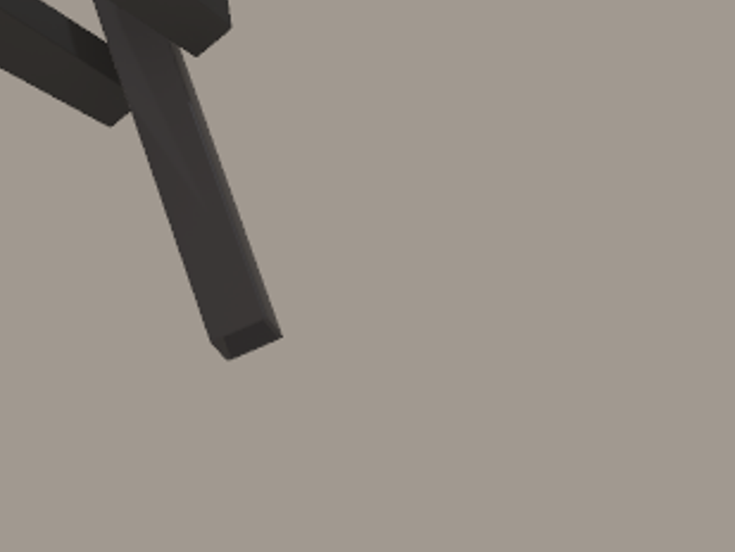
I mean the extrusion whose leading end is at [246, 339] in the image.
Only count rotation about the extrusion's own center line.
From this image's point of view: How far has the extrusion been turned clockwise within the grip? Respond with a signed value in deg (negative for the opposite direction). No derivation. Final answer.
24
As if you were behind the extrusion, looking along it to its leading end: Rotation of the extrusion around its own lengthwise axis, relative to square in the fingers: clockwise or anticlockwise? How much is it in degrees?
Anticlockwise, 24°
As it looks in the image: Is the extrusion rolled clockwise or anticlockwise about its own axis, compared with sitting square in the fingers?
Clockwise
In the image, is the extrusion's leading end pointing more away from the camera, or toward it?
Toward
